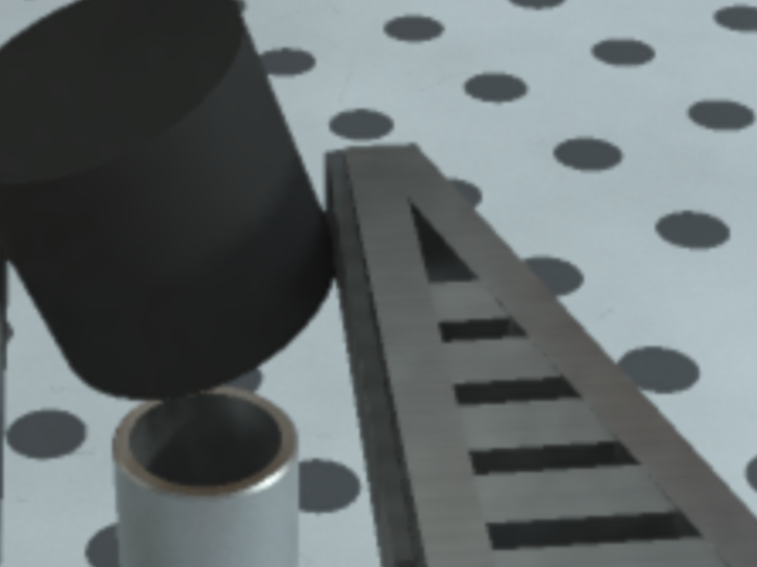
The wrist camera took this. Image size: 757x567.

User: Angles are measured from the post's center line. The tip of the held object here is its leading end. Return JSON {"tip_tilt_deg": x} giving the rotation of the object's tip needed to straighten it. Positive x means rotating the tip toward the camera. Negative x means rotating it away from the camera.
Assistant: {"tip_tilt_deg": 5.4}
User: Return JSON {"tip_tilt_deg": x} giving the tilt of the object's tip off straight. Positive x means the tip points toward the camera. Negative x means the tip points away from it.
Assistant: {"tip_tilt_deg": -5.4}
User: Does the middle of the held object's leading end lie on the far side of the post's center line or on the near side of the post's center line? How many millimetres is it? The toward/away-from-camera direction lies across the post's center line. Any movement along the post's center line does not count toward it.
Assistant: 0.7 mm to the near side
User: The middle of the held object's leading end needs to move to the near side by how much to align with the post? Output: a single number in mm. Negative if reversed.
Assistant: -0.7
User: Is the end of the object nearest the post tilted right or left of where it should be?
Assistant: right
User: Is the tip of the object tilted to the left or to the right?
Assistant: The tip is tilted to the right.
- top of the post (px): [205, 438]
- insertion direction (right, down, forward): [0.05, 0.79, 0.61]
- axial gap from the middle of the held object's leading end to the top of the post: 10.7 mm
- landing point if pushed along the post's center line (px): [203, 445]
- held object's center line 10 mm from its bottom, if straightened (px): [194, 142]
